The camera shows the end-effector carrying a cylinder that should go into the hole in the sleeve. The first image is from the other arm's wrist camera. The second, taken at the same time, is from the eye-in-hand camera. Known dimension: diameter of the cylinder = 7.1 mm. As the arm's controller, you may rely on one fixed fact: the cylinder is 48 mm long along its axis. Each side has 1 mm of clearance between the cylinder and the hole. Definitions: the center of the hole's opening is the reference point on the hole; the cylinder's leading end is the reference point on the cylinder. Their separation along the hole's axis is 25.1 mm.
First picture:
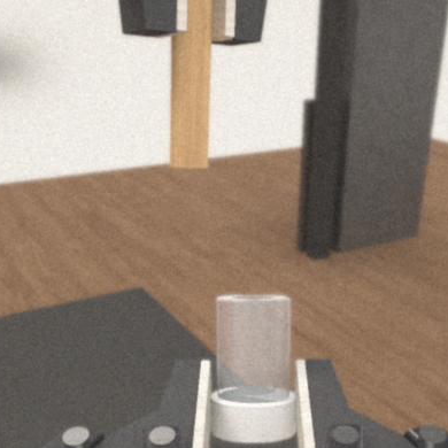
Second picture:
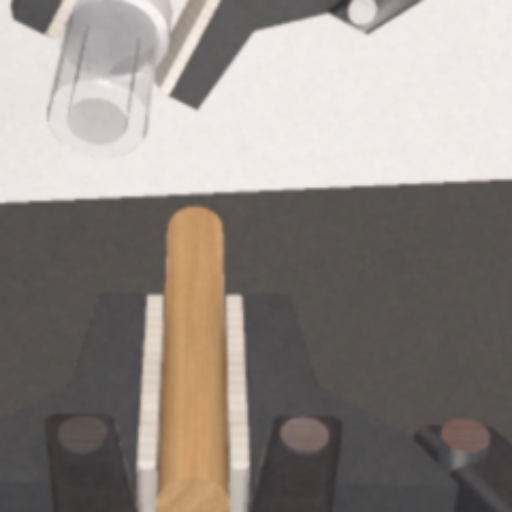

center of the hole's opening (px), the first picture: (253, 297)
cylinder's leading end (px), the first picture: (188, 166)
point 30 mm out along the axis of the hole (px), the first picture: (253, 148)
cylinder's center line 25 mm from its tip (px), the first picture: (191, 17)
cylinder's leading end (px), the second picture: (195, 229)
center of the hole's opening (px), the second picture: (97, 121)
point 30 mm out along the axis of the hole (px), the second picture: (70, 270)
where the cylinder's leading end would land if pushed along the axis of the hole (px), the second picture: (205, 106)
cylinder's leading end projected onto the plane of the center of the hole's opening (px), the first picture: (190, 301)
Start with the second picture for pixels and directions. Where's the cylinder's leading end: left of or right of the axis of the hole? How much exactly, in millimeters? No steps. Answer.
right, 15.5 mm
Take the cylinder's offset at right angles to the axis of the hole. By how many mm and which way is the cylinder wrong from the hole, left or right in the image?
15.5 mm right
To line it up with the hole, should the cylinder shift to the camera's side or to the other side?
the other side
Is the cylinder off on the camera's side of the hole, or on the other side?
the camera's side
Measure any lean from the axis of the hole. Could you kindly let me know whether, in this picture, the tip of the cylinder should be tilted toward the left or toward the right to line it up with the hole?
The tip should be tilted toward the right.
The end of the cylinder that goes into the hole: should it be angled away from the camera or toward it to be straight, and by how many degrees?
Toward the camera, 11.8°
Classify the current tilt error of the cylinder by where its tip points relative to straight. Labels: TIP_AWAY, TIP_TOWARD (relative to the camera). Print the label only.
TIP_AWAY
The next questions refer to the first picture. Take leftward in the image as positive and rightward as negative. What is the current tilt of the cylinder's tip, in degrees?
2.5°
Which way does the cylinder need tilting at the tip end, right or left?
Right
